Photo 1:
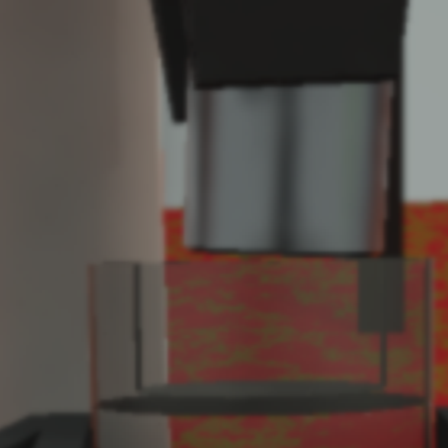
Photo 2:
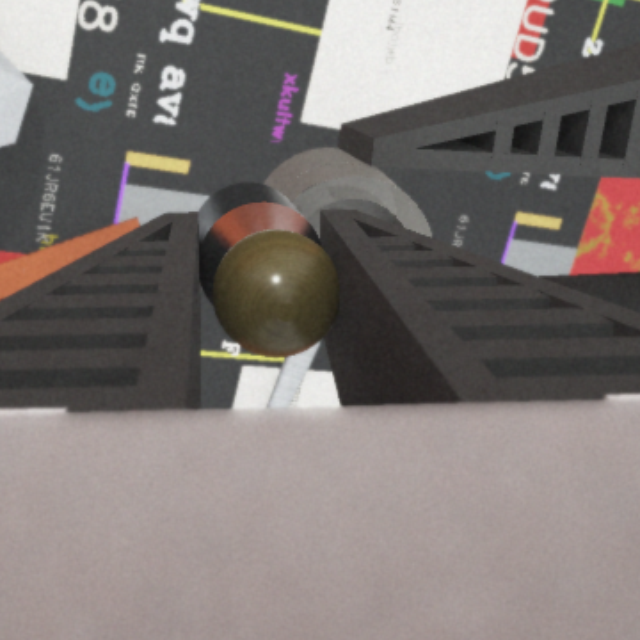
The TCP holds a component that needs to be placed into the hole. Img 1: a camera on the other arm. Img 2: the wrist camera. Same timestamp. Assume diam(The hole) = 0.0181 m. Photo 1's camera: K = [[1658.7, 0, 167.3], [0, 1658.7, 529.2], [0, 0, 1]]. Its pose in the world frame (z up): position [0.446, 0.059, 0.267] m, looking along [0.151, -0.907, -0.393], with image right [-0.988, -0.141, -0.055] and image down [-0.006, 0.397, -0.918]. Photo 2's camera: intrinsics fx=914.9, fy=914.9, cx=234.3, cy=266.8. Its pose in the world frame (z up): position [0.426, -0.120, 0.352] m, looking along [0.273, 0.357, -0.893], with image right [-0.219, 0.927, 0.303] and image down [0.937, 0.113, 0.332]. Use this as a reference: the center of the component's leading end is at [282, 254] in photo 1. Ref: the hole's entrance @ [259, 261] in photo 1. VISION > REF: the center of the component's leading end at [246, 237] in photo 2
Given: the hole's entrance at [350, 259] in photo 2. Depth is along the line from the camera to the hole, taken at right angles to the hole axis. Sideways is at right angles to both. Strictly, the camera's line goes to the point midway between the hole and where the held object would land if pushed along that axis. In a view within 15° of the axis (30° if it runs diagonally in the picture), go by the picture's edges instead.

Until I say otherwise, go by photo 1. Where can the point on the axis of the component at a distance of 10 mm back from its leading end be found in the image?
[287, 127]
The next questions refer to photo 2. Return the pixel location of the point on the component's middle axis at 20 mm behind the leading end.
[265, 273]
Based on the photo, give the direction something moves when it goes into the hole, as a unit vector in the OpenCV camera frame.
[-0.06, -0.29, 0.95]
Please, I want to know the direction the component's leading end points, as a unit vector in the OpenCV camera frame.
[-0.10, -0.25, 0.96]
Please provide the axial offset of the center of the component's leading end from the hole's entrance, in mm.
0.6
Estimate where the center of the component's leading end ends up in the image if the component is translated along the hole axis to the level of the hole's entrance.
[246, 236]
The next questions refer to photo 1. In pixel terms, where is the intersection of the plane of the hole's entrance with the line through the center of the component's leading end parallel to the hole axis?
[282, 262]
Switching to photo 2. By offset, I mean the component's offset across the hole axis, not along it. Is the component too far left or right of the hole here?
left
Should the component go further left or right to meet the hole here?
right
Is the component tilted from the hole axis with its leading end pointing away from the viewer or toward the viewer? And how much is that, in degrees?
1 degree away
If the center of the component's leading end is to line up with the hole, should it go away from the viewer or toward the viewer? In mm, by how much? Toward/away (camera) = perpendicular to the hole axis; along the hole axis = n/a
9.8 mm away
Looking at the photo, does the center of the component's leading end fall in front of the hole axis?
yes
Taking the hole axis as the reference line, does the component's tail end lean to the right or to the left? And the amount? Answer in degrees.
3 degrees right
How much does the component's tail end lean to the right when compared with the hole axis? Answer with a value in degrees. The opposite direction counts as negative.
3
